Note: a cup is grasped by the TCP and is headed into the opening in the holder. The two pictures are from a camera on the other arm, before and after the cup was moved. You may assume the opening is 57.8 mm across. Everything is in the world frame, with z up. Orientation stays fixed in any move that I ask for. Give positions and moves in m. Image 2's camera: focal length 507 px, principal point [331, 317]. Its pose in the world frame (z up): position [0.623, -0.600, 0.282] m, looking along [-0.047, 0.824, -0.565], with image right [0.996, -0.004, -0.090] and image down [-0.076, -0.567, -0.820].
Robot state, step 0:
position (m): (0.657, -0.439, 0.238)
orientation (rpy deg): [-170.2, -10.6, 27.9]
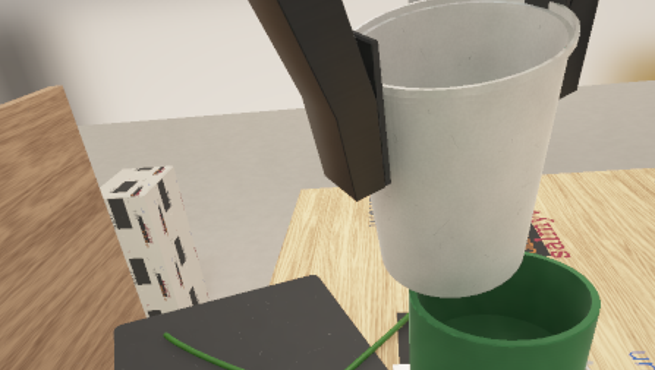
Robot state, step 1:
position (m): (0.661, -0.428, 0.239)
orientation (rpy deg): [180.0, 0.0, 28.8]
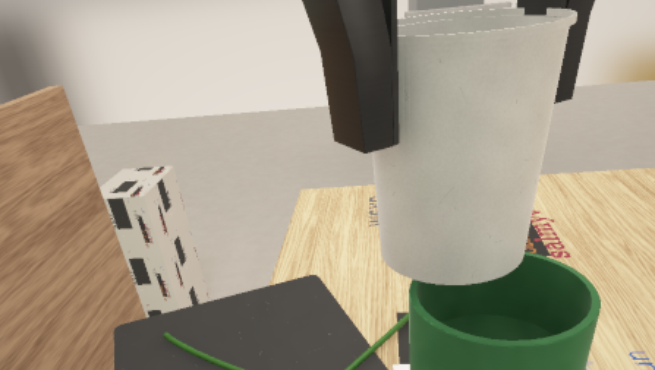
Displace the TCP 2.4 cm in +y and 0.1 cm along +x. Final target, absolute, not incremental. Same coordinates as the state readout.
(0.662, -0.404, 0.239)

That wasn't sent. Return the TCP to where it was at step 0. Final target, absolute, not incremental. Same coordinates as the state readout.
(0.657, -0.439, 0.238)
